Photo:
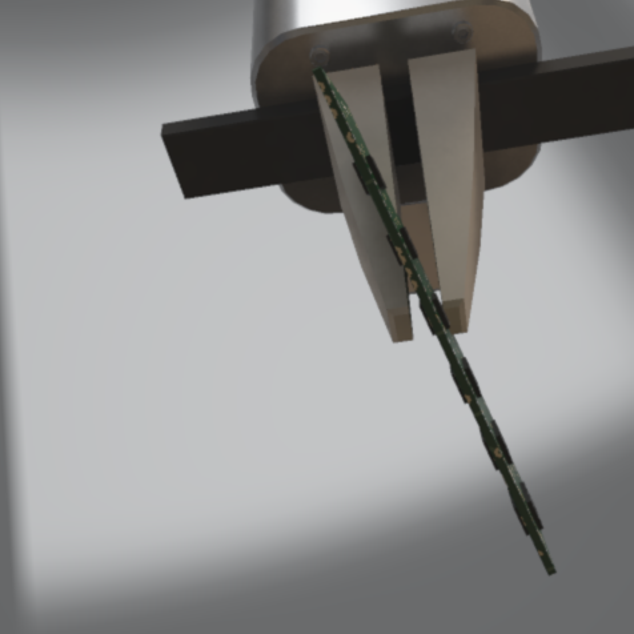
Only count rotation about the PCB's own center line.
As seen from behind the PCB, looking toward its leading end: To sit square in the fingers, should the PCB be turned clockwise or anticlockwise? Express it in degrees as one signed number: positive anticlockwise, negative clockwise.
17

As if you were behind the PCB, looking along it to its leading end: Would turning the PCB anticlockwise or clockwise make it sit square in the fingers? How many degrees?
anticlockwise, 17 degrees
